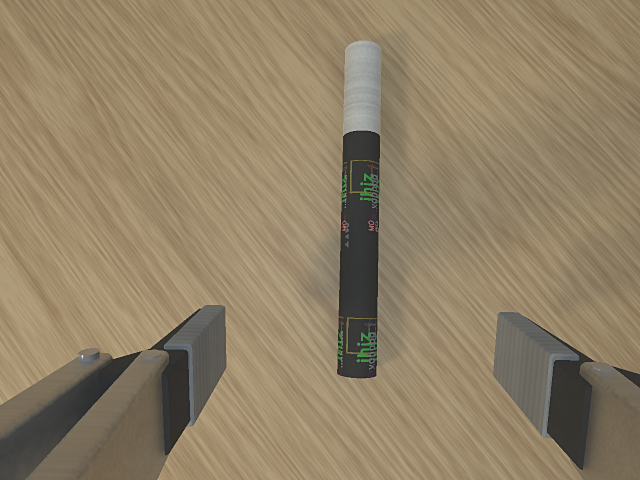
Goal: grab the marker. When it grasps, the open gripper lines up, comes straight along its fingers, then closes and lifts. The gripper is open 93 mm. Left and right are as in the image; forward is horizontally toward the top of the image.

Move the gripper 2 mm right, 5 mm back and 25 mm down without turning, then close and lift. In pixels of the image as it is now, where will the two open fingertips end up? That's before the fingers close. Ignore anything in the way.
(245, 343) and (475, 349)

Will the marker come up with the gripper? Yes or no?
Yes
